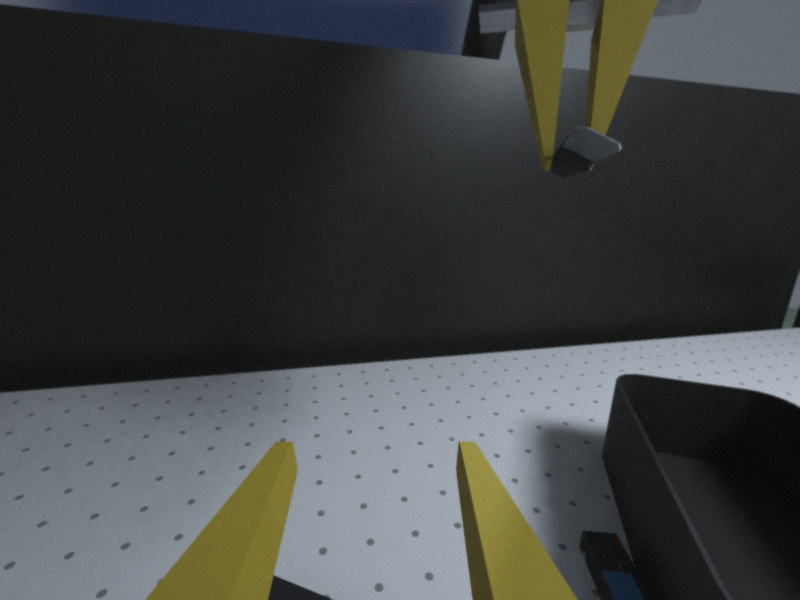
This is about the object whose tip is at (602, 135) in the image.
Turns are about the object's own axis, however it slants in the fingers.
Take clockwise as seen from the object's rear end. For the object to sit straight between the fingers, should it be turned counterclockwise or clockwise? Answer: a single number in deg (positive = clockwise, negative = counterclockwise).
26.0
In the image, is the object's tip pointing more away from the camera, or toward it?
Toward
